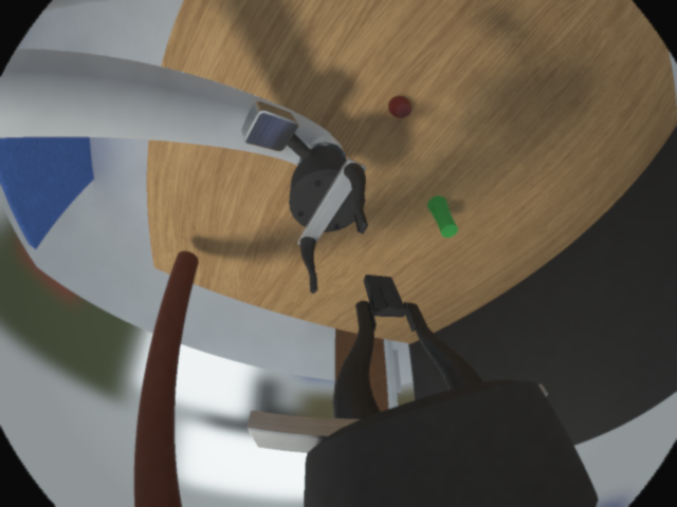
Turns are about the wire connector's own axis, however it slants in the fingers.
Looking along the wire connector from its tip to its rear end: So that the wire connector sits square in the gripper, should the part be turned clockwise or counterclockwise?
Clockwise
